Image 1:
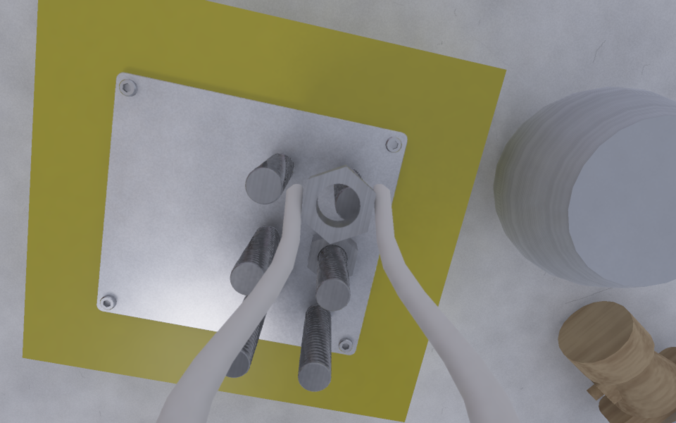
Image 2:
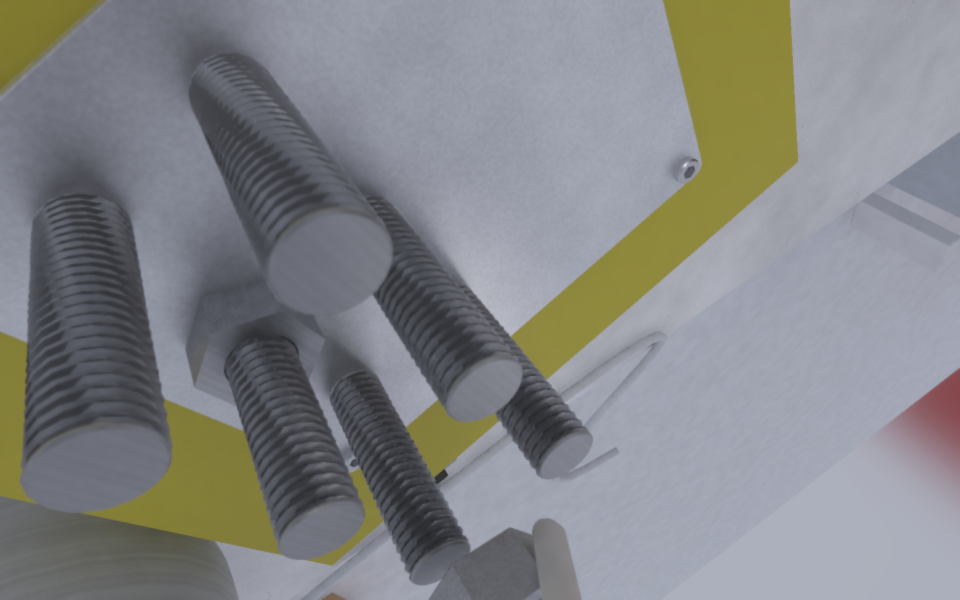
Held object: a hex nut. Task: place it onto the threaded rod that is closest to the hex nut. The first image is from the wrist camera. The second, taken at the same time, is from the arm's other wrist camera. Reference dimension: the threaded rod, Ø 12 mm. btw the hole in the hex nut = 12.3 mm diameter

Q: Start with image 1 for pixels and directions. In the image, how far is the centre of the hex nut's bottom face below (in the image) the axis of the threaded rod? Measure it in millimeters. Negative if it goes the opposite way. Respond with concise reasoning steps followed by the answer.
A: Leading end at (338, 200), threaded rod at (353, 204)
Gap along the axis ≈ 4.4 mm
Pushed straight on, it lands at (337, 197)
Its miss has a component of 7.0 px up in the image
Scale that way ≈ 3.13 px/mm
Offset = 7.0 / 3.13 = 2.2 mm
=> -2.2
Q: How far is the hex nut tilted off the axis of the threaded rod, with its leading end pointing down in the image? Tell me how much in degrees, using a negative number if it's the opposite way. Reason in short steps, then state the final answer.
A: Leading end at (338, 200)
10 mm back along its center line: (338, 205)
If it were straight, that would be at (338, 208)
The difference has a component of 2.7 px up in the image
At about 3.51 px/mm, that's 2.7 / 3.51 = 0.8 mm
Its rear end leans asin(0.8 / 10) = 5° that way, so its leading end points down in the image
=> 5
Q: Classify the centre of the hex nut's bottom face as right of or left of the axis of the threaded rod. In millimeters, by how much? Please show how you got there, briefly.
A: Leading end at (338, 200), threaded rod at (353, 204)
Gap along the axis ≈ 4.4 mm
Pushed straight on, it lands at (337, 197)
Its miss has a component of 15.6 px left
Scale that way ≈ 3.2 px/mm
Offset = 15.6 / 3.2 = 4.9 mm
=> 4.9 mm left
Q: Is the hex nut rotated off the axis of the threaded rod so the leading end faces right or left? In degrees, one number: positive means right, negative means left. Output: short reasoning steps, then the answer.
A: Leading end at (338, 200)
10 mm back along its center line: (338, 205)
If it were straight, that would be at (338, 208)
The difference has a component of 0.7 px left
At about 3.6 px/mm, that's 0.7 / 3.6 = 0.2 mm
Its rear end leans asin(0.2 / 10) = 1° that way, so its leading end points right
=> 1
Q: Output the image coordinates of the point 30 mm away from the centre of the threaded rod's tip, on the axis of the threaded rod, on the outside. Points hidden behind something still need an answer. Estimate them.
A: (360, 232)
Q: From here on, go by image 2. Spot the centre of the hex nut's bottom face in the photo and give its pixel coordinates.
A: (480, 568)
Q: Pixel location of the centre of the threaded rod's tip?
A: (442, 564)
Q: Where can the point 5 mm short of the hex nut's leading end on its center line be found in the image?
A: (496, 595)
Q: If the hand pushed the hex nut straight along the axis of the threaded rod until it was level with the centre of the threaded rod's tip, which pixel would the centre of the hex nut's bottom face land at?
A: (468, 546)
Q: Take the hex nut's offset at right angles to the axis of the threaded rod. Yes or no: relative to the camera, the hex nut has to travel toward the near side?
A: No
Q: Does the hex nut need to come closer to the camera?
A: No.
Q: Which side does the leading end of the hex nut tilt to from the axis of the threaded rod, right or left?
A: Left
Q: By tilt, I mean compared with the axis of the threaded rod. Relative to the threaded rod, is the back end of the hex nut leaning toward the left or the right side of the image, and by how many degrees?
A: Toward the right side, 3 degrees
